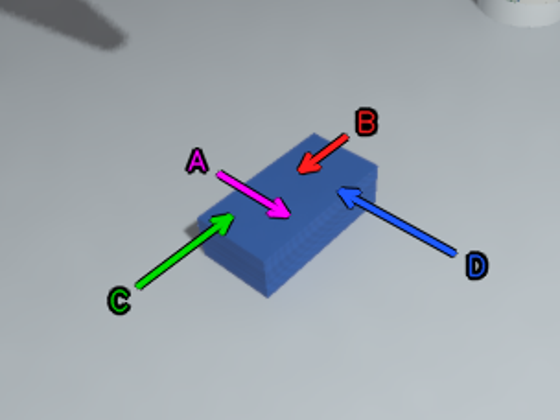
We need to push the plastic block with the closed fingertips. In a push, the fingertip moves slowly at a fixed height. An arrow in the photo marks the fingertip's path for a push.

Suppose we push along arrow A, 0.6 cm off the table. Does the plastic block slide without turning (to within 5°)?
Yes.
